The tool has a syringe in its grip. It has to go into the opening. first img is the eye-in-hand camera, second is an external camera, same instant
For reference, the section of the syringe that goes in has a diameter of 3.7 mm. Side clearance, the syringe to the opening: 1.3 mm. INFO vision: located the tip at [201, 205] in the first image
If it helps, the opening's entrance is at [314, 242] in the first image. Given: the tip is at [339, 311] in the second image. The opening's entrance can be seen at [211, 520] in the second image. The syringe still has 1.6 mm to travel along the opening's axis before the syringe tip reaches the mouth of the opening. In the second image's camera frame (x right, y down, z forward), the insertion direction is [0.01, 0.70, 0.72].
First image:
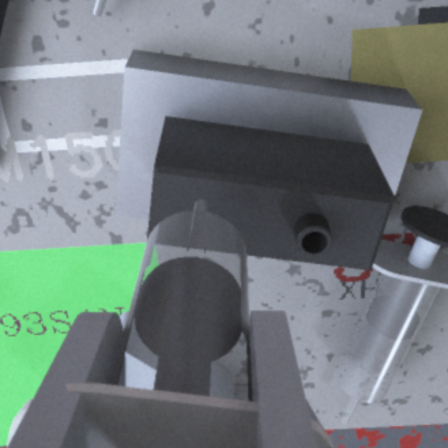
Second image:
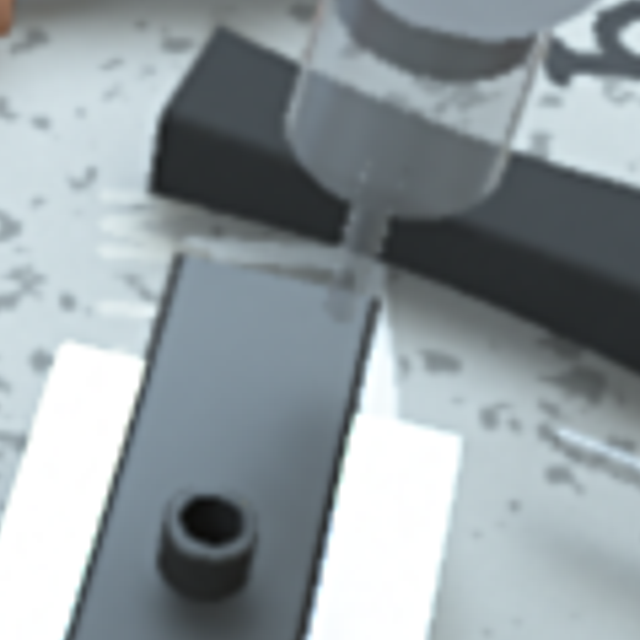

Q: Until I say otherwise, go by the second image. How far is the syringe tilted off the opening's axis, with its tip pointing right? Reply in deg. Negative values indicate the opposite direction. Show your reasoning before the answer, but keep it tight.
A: Tip at [339, 311]
30 mm back along its center line: [411, 89]
If it were straight, that would be at [391, 88]
The difference has a component of 19.9 px right
At about 11.4 px/mm, that's 19.9 / 11.4 = 1.7 mm
Its back end leans asin(1.7 / 30) = 3° that way, so its tip points left
Final answer: -3

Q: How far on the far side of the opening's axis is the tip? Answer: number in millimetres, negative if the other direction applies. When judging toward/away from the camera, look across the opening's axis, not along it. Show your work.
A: The second image: tip at [339, 311], opening at [211, 520]
The first image: tip at [201, 205], opening at [314, 242]
Let g be the gap along the axis, d the offset away from the second image's camera, and s the offset to the right in the second image
s ≈ 7.6 mm
In the second image it looks 22.7 mm out along the axis: 0.62 g + 0.78 d - 0.02 s = 22.7
In the first image it looks -13.9 mm out along the axis: 0.54 g - 0.32 d - 0.78 s = -13.9
Solving: g = 1.8 mm, d = 27.9 mm
Final answer: 27.9

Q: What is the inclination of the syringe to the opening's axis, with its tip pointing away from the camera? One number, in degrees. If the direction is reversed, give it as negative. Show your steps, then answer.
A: If it were straight, the syringe would be seen about 43° from end-on
It's seen about 44° from end-on
Its back end leans 44 - 43 = 1° away from the camera, so its tip points toward the camera
Final answer: -1

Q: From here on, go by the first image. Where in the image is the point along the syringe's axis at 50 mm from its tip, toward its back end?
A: [187, 340]

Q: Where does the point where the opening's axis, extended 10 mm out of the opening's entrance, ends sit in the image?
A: [319, 266]

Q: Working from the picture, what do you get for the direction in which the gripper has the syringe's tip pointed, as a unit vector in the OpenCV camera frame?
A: [0.01, -0.46, 0.89]

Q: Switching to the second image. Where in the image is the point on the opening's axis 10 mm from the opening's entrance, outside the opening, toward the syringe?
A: [225, 452]

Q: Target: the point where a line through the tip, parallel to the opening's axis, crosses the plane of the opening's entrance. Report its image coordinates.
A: [337, 322]

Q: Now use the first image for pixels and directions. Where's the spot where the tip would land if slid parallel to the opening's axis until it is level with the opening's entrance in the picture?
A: [201, 202]

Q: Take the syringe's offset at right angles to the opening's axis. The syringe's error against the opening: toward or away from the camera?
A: Toward

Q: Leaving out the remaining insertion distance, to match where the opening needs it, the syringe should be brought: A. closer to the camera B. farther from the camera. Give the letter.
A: B
